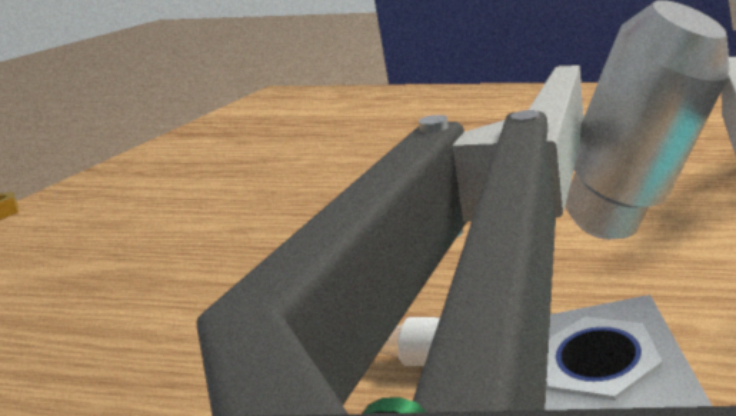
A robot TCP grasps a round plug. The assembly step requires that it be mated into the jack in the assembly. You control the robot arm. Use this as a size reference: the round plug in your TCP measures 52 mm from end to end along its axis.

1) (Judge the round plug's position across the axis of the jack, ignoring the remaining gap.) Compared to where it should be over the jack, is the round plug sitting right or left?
right
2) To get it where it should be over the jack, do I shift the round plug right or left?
left
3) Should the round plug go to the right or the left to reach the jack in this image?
The left
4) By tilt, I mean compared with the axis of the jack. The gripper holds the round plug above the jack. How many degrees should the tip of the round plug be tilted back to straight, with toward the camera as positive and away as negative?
+10°
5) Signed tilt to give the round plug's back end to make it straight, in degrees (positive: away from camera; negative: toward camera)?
+10°
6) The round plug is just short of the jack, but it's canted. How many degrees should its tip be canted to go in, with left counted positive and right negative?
-24°
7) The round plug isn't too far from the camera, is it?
No, it isn't.
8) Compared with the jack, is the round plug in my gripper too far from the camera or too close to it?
It's too close to the camera.
